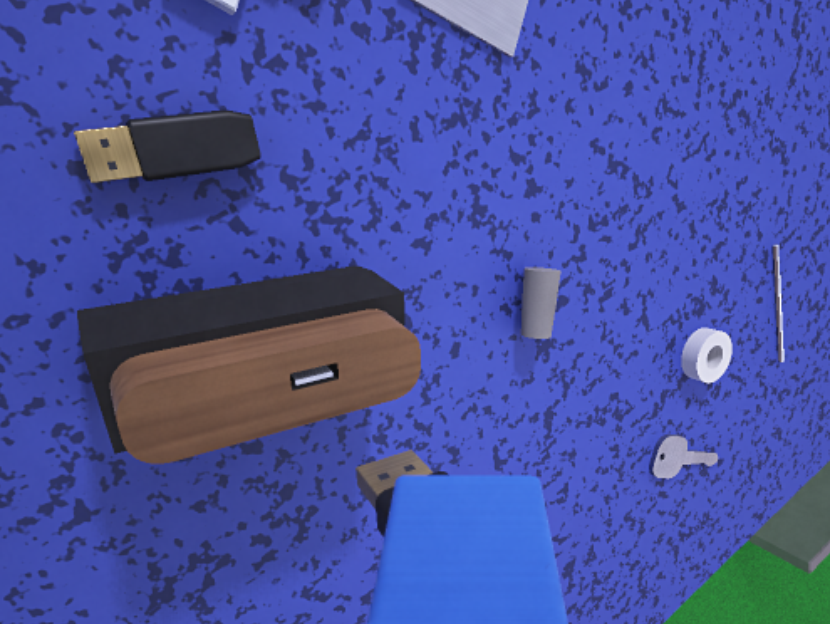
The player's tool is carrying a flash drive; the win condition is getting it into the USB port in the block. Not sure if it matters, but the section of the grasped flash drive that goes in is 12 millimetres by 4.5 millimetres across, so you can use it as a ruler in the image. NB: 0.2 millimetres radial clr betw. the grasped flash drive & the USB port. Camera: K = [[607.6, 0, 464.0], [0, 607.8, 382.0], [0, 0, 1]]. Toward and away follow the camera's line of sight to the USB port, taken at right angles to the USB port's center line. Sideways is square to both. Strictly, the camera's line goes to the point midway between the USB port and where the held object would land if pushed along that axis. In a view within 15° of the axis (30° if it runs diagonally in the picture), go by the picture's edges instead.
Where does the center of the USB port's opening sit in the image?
[315, 376]

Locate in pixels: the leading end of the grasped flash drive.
[384, 467]

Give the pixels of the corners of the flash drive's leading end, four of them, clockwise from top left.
[355, 466], [411, 448], [412, 467], [356, 486]

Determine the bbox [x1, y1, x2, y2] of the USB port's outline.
[289, 362, 339, 391]

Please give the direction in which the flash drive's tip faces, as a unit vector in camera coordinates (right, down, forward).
[-0.52, -0.39, 0.76]

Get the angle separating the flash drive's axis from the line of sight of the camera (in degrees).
40°

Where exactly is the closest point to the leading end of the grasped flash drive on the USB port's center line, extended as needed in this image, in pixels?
[389, 466]

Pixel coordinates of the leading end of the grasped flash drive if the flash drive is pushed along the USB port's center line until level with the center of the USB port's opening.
[310, 377]

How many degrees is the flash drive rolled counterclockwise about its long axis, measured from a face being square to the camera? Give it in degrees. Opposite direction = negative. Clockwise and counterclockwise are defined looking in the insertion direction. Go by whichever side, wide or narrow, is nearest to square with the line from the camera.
-29

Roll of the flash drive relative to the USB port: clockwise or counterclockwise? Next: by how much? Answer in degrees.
0°

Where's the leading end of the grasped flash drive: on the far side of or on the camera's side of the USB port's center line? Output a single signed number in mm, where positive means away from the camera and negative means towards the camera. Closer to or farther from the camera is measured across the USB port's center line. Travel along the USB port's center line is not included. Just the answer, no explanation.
-0.6

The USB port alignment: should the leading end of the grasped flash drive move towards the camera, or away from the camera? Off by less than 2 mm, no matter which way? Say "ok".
ok
